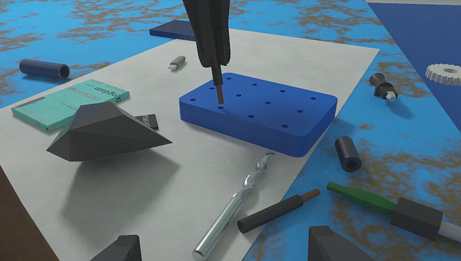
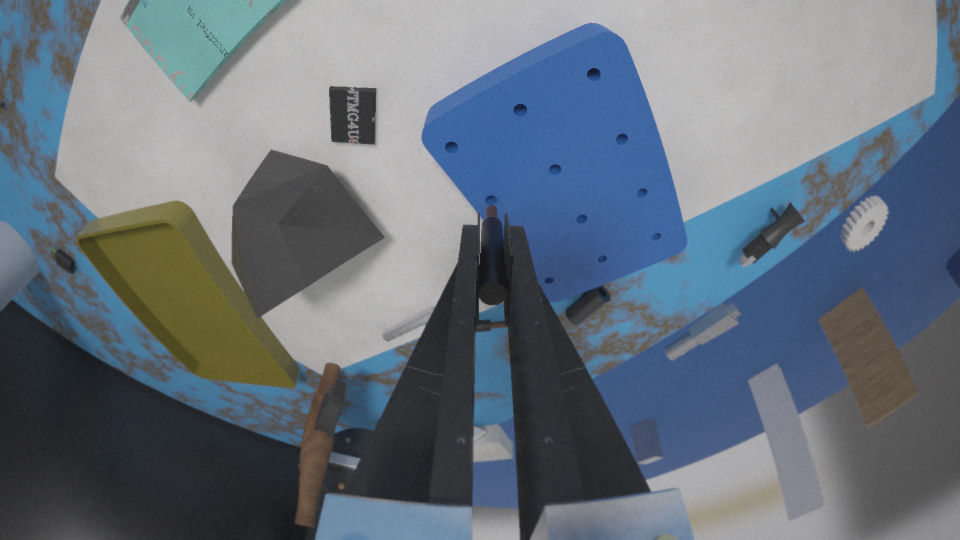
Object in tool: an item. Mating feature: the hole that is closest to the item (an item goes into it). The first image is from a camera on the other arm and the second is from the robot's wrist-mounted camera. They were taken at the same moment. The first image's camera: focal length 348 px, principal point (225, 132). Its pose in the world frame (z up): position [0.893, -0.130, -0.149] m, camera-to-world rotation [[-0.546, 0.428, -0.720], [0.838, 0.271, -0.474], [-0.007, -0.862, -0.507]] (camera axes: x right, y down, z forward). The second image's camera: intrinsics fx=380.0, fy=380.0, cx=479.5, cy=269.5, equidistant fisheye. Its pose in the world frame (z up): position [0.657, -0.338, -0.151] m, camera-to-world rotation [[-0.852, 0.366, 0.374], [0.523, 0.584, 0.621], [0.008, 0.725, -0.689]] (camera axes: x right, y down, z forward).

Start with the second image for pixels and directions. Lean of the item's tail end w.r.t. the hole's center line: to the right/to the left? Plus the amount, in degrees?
1° left
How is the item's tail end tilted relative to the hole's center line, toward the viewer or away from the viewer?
toward
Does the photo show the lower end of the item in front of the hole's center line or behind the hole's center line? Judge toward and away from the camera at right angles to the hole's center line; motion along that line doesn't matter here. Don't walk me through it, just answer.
behind
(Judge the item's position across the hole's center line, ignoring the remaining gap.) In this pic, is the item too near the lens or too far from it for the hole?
Too far
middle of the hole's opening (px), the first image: (220, 107)
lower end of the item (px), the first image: (221, 103)
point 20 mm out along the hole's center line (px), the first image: (220, 83)
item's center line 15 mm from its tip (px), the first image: (218, 83)
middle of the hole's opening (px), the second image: (491, 200)
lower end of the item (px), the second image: (491, 209)
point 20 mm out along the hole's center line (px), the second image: (493, 235)
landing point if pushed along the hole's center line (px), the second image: (491, 202)
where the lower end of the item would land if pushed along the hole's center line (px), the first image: (221, 108)
